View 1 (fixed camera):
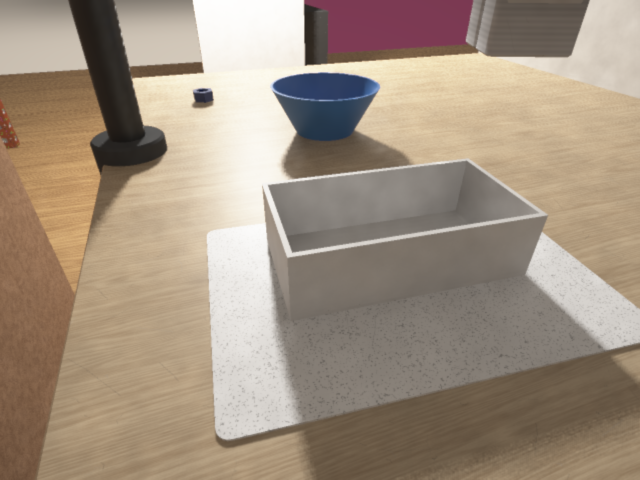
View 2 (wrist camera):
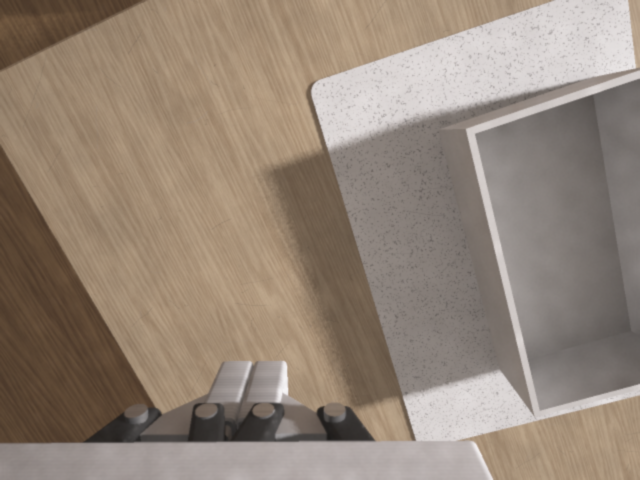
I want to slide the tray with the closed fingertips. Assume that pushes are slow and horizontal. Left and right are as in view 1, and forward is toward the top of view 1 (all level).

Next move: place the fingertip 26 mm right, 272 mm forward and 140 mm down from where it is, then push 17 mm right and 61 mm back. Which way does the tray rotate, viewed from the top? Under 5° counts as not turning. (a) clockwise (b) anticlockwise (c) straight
a
